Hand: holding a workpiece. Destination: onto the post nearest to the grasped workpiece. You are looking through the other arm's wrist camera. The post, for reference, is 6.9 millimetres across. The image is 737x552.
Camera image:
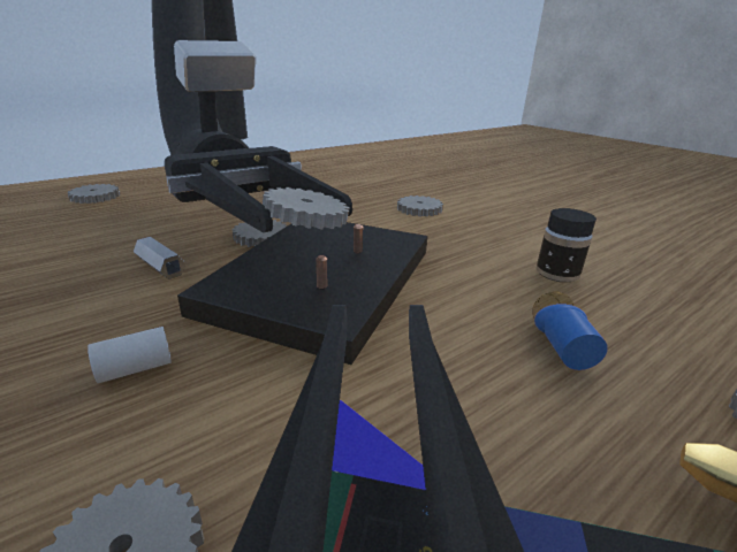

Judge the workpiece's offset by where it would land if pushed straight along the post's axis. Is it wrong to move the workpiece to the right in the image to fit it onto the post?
No
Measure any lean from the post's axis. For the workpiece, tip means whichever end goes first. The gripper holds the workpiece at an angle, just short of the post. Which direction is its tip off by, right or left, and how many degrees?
Left, 10 degrees
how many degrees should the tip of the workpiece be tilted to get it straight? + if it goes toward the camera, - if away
-2°
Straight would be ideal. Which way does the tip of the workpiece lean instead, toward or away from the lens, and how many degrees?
Toward the lens, 2°
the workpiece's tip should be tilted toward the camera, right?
no
